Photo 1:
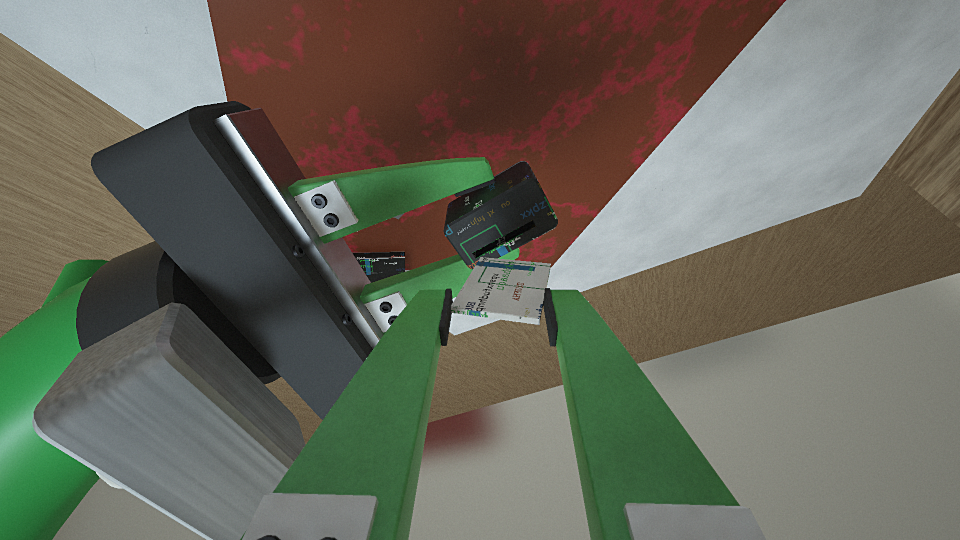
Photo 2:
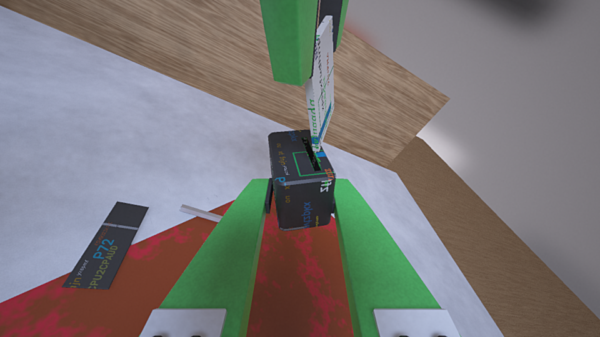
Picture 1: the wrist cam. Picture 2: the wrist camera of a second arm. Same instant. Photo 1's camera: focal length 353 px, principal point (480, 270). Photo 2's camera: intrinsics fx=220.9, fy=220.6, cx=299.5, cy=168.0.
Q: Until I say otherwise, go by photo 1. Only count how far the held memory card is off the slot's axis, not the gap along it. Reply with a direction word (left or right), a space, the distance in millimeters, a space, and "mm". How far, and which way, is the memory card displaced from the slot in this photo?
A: right 2 mm
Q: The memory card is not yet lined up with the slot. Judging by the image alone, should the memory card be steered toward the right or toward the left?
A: Toward the left
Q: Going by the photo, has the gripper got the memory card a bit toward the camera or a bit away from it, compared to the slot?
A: A bit away from the camera, 5 mm.
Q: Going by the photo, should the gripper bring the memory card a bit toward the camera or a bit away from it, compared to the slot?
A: A bit toward the camera, 5 mm.
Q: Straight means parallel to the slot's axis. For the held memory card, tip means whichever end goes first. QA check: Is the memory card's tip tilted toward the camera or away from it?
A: The tip is tilted 6° away from the camera.
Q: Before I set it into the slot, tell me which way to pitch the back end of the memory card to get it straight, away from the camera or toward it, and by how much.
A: Away from the camera by 6°
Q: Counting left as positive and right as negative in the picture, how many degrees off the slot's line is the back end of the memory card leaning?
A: 15°
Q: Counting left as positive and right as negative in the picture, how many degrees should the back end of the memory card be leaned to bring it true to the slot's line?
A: -15°
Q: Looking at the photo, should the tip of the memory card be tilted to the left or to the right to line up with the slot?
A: To the left.
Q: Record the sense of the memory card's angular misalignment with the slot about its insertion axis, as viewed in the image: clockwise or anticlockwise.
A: clockwise
